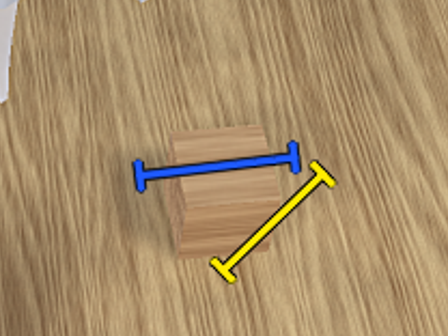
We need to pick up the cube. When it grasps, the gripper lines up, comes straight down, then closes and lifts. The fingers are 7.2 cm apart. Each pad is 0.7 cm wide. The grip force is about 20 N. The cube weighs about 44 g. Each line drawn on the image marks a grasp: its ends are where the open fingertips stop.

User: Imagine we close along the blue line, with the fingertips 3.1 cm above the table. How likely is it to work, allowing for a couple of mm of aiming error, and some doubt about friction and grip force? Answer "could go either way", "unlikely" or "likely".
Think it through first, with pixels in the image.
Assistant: Open fingertips: [139, 175] and [294, 157]
Way in: clear.
The fingers overlap it by 1.1 cm from their tips.
Width at the pads: 4.1 cm
Once gripped, the pads press on it head-on.
Weight: about 44 g
Center of mass: [219, 192], 0.7 cm horizontally from the middle of where it's gripped
The pads can hold that.
Answer: likely
